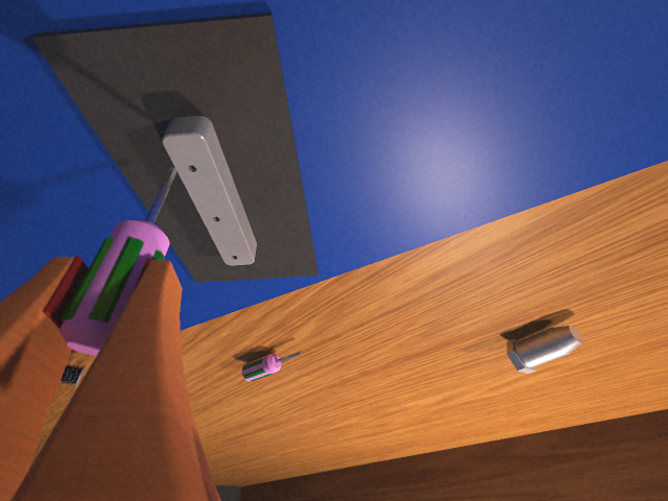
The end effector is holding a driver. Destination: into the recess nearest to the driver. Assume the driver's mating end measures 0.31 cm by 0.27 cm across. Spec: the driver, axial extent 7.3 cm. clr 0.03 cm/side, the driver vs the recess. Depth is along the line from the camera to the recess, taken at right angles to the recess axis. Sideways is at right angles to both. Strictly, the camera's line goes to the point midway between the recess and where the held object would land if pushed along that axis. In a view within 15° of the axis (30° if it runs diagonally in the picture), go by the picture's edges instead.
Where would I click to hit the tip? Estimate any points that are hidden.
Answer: (173, 169)

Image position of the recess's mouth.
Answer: (192, 168)

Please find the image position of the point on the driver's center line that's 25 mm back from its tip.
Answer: (152, 216)

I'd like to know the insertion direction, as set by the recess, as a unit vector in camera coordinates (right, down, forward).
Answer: [-0.03, -0.77, 0.63]

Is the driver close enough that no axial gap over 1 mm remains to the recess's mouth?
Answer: no

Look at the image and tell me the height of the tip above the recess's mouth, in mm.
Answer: 4 mm

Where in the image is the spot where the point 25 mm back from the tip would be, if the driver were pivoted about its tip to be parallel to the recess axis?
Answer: (154, 214)

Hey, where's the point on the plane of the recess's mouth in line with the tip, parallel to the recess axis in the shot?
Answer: (176, 163)

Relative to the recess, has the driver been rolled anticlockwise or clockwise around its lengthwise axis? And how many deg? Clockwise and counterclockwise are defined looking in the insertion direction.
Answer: Hard to tell from this view: somewhere between 21° clockwise and 22° anticlockwise. I'd look again from closer, or from another side.

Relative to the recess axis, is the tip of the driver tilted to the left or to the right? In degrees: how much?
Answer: right, 1°

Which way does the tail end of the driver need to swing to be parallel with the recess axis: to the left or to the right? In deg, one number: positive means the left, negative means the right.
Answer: -1

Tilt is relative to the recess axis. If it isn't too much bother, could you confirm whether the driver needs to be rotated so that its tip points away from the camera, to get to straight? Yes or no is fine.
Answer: Yes

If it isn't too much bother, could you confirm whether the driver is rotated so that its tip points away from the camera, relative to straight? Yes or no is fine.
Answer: No

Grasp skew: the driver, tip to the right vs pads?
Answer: yes
